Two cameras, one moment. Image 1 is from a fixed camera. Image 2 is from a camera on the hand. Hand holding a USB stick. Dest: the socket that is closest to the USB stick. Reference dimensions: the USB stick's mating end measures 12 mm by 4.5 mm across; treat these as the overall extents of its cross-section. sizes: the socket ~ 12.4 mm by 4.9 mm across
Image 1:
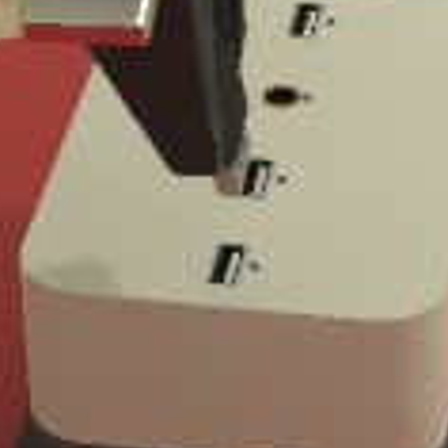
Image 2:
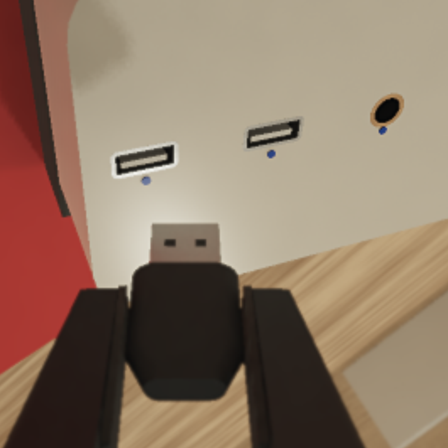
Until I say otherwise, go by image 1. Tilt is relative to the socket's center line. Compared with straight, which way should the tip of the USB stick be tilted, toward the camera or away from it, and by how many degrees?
Toward the camera, 19°
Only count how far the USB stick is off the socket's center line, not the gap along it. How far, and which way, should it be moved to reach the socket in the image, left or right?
1.9 mm left
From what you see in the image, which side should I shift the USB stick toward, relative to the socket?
The left
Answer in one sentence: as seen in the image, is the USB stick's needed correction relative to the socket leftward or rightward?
Its needed correction is leftward.
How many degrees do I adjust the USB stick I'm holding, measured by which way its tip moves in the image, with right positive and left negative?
-8°
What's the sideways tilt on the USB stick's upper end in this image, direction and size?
Left, 8°
